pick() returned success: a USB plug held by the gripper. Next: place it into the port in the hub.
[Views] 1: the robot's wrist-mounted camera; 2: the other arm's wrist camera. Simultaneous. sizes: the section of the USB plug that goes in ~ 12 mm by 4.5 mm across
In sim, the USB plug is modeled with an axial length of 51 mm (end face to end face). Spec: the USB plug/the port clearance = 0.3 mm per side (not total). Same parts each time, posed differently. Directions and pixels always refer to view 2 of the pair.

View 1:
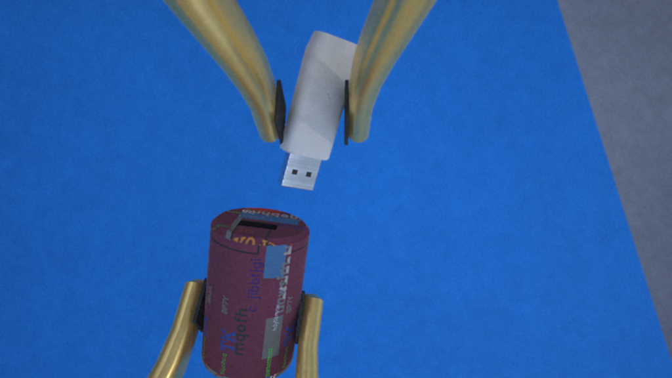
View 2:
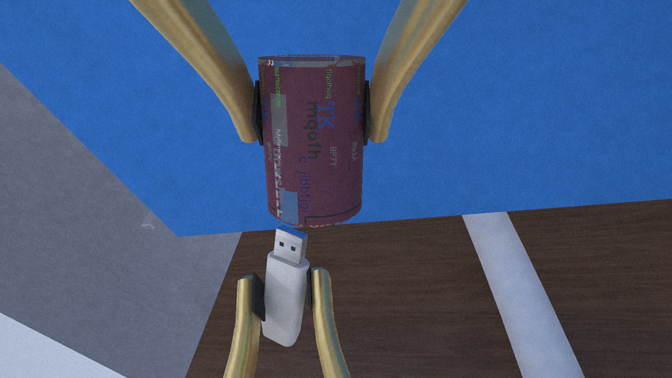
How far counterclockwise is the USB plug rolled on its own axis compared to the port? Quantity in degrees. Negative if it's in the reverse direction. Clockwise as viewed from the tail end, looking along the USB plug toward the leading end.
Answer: +27
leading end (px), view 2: (292, 231)
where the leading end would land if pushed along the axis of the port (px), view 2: (290, 201)

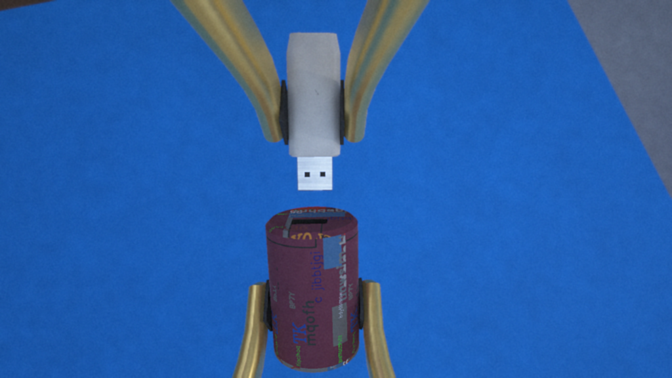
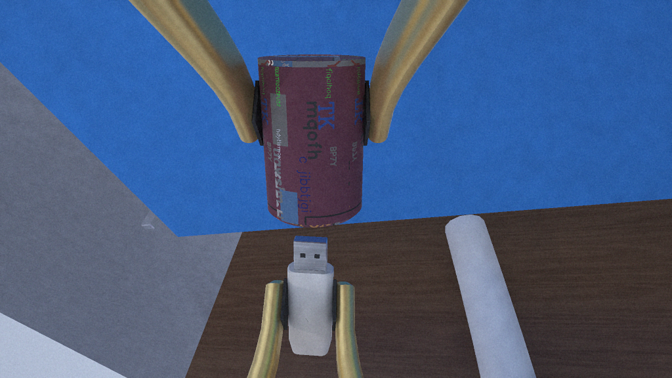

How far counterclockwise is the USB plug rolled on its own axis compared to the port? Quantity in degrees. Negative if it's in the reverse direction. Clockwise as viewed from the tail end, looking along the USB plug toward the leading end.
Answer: +4

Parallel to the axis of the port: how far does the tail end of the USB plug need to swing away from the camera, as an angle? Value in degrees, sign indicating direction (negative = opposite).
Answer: 0
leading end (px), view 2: (310, 239)
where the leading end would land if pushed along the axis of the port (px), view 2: (309, 210)

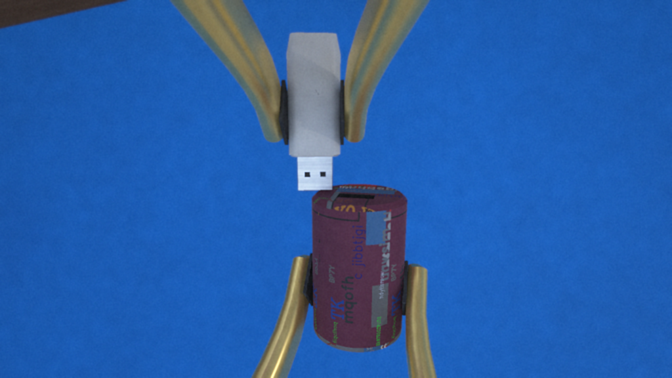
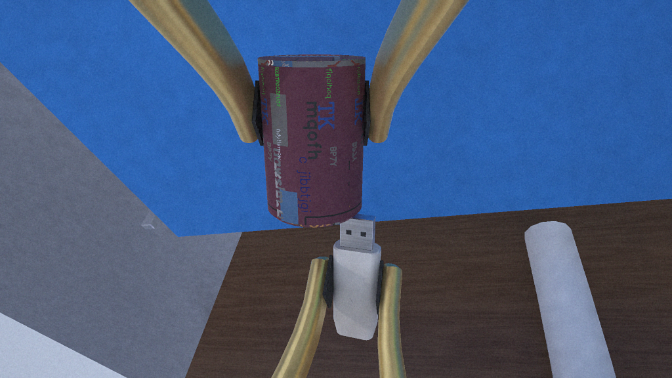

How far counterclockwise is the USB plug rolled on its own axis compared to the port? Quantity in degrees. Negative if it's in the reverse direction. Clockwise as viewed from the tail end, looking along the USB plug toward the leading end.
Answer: +16

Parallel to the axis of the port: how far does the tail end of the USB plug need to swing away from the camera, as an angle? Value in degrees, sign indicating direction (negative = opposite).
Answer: 0
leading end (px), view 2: (357, 216)
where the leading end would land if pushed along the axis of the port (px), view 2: (357, 211)

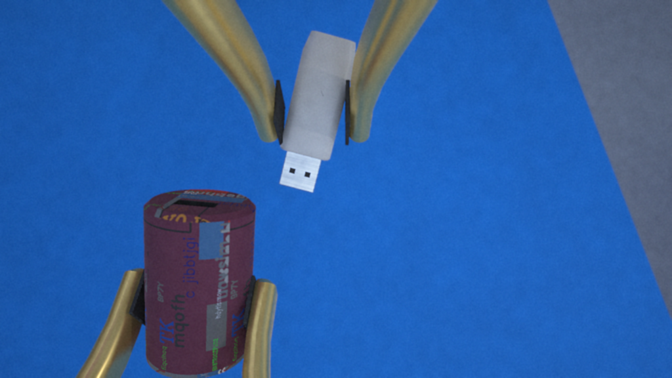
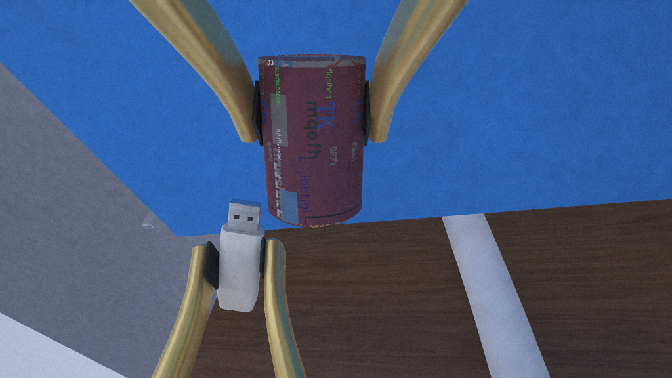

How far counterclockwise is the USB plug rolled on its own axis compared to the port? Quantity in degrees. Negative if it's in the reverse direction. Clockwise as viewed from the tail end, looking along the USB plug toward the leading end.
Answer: 0

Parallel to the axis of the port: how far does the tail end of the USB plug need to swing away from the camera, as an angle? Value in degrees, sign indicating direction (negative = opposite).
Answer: -3
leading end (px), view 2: (245, 202)
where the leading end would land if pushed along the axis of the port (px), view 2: (245, 193)

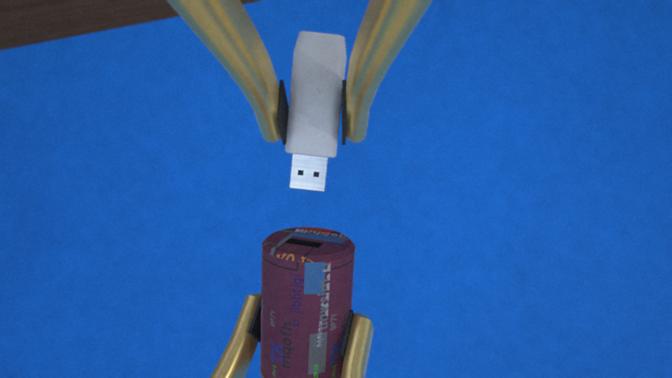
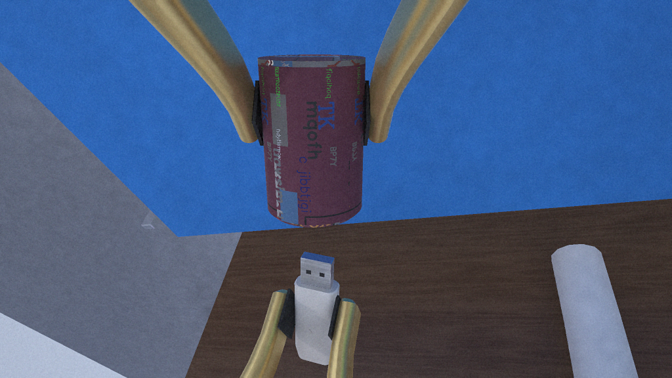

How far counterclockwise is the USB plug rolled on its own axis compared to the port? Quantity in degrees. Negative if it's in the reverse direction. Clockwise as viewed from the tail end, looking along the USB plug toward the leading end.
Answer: +16

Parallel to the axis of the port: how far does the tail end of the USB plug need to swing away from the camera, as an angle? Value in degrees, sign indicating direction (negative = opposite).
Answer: -5
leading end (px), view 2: (317, 257)
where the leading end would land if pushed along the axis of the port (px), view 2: (316, 210)
